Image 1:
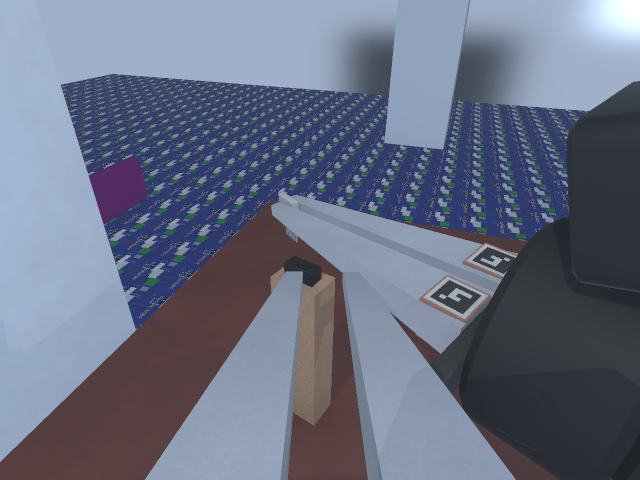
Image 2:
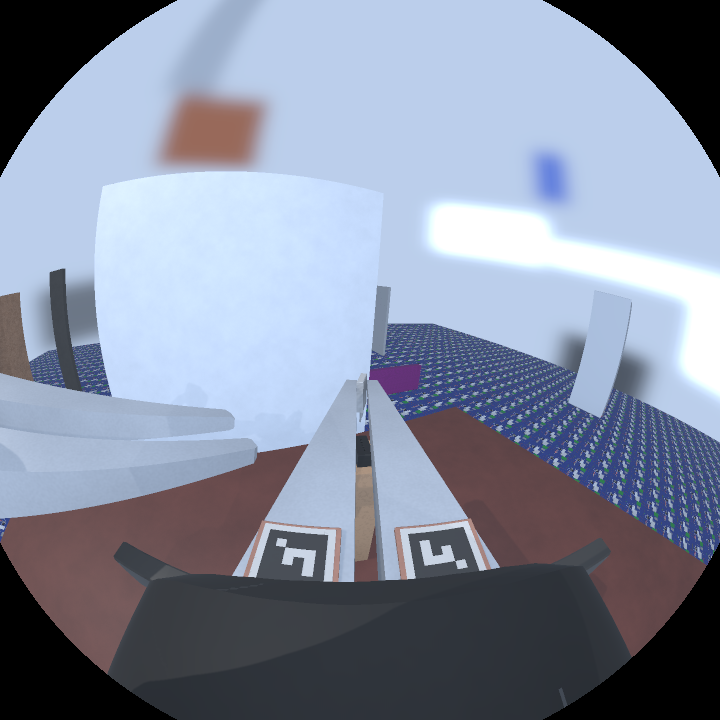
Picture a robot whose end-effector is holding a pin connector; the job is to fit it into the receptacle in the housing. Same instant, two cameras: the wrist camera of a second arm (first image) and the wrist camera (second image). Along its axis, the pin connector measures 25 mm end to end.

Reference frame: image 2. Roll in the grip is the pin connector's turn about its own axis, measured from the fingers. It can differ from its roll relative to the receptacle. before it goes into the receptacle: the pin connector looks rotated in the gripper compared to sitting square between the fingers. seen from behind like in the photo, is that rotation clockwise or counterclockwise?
clockwise

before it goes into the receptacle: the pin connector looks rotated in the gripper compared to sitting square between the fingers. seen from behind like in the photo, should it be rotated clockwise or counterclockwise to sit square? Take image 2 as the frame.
counterclockwise

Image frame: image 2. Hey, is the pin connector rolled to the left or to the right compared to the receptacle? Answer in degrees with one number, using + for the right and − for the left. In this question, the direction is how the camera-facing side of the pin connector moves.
-22

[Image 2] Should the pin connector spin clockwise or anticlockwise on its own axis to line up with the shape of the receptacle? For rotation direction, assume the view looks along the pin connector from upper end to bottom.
Anticlockwise

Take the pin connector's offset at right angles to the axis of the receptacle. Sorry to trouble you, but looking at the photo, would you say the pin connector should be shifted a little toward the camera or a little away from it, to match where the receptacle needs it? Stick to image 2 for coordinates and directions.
toward

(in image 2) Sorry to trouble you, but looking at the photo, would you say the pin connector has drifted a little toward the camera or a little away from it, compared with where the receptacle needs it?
away

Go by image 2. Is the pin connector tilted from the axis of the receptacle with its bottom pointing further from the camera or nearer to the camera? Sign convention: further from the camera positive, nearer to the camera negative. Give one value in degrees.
-1

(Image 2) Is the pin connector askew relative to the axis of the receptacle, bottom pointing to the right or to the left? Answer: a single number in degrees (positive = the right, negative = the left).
3
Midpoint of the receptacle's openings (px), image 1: [302, 264]
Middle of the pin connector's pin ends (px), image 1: [291, 238]
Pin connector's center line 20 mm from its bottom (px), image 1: [288, 205]
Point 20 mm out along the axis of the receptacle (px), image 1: [302, 233]
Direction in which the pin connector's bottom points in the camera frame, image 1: [0.04, 0.84, 0.54]
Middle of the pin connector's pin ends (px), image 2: [361, 417]
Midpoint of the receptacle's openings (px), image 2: [362, 444]
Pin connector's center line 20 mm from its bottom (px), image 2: [361, 385]
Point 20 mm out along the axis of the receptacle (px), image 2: [365, 415]
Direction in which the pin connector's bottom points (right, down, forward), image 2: [-0.01, 0.95, 0.30]
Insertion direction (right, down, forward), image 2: [-0.07, 0.95, 0.31]
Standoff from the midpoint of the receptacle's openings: 14.8 mm
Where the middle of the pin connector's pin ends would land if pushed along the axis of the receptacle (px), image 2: [359, 438]
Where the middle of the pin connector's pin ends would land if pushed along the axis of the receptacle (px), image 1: [292, 260]

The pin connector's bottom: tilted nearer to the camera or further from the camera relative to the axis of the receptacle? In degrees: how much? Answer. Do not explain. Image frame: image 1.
Further, 2 deg
